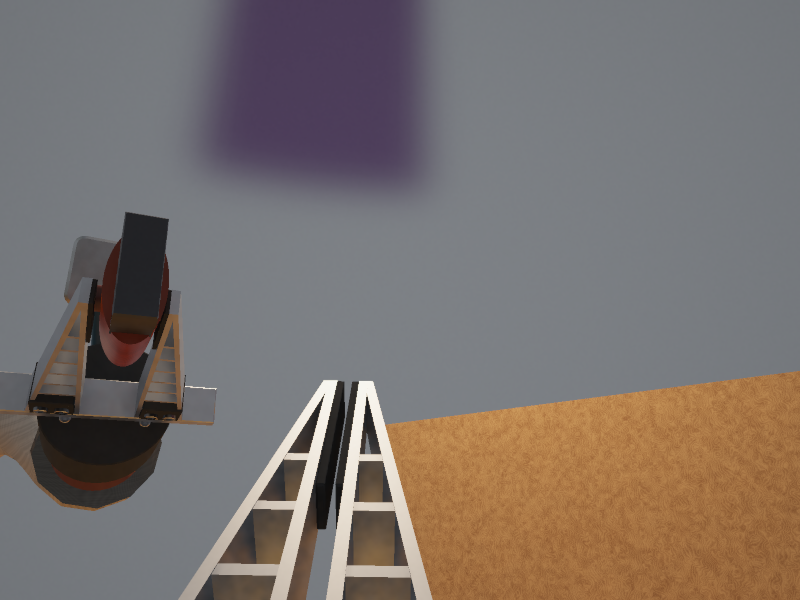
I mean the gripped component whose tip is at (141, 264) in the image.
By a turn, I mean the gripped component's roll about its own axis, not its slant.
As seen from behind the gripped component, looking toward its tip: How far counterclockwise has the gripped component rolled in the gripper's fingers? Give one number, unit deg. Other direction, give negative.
-2
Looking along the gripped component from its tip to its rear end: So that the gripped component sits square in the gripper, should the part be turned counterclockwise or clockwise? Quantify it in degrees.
2° clockwise
